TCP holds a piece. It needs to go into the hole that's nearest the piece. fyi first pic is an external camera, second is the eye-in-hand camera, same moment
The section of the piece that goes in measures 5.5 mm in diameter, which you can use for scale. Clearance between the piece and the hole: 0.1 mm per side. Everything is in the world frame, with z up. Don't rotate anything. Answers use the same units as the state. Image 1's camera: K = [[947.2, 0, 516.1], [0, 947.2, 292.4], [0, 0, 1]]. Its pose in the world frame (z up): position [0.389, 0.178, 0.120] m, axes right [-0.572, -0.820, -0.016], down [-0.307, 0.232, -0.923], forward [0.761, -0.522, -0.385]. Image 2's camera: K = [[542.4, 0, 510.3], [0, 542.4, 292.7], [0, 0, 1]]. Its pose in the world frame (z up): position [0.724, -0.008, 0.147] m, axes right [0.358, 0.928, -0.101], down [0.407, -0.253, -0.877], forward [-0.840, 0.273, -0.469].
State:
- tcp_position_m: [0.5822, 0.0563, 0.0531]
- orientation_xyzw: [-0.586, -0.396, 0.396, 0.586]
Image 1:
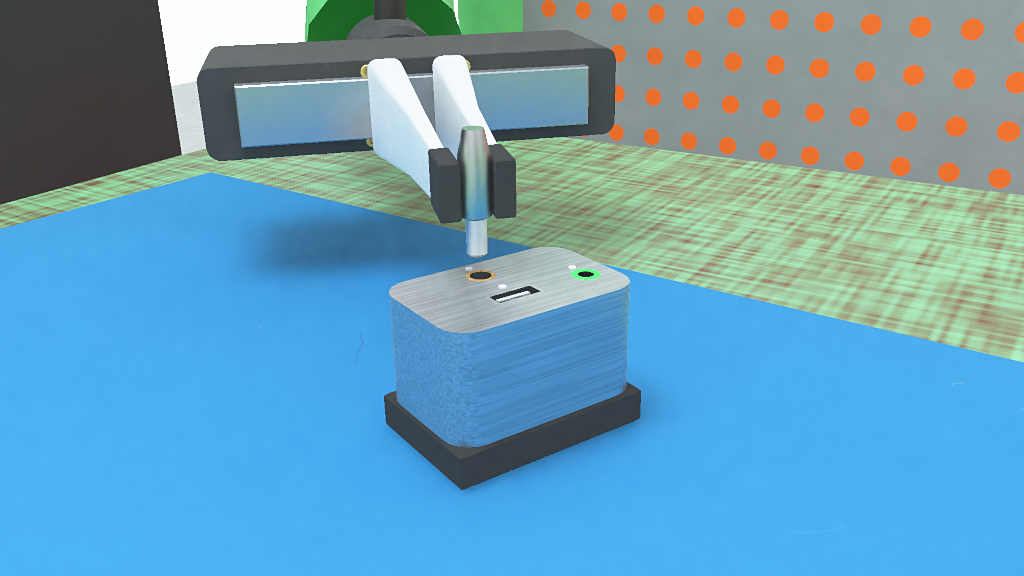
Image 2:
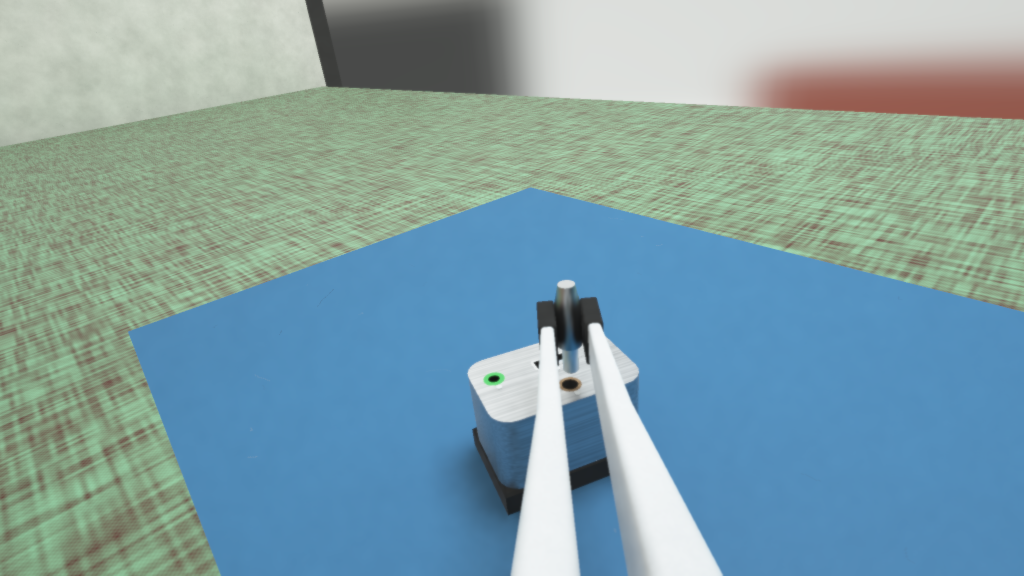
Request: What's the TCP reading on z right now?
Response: 0.0531 m
